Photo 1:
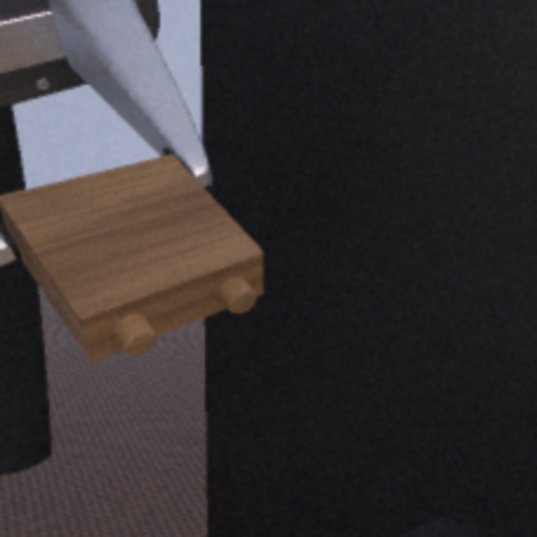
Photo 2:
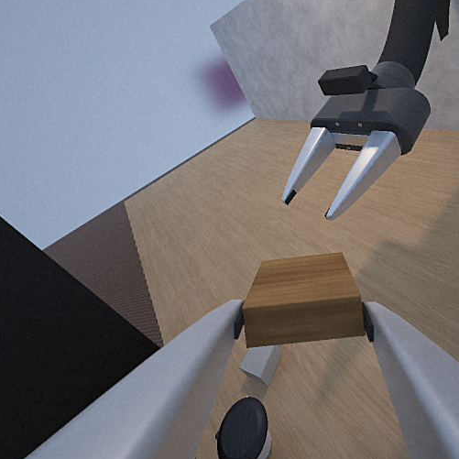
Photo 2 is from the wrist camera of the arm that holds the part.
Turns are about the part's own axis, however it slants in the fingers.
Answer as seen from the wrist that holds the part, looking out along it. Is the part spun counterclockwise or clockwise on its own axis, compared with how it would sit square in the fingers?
counterclockwise
